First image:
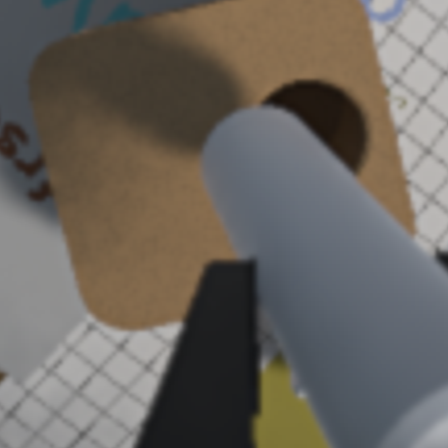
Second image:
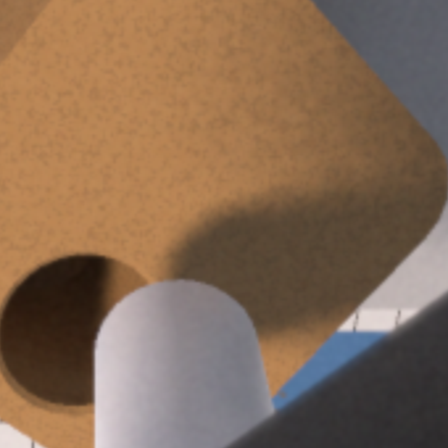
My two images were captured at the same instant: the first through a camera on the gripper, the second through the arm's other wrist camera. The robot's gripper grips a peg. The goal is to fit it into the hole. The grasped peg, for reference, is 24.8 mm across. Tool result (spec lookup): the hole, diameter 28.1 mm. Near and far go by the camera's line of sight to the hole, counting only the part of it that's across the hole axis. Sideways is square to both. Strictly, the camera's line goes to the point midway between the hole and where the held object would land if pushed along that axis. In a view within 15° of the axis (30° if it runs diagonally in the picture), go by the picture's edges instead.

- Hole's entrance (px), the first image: (308,138)
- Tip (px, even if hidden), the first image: (257,160)
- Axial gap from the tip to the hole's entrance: 22.7 mm
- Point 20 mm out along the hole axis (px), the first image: (316,153)
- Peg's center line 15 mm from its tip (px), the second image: (182,399)
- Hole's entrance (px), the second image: (83,336)
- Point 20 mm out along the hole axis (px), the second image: (108,394)
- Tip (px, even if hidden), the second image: (176,350)

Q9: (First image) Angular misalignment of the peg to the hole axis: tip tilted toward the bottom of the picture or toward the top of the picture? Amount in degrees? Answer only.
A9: 7 degrees up

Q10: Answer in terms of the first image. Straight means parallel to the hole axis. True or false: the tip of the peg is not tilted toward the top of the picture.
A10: False
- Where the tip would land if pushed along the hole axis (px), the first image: (253,142)
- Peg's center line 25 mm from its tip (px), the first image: (283,199)

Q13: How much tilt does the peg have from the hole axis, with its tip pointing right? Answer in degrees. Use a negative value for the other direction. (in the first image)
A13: -9

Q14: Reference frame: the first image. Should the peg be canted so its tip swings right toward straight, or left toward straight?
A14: Right
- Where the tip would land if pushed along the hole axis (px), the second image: (142,287)
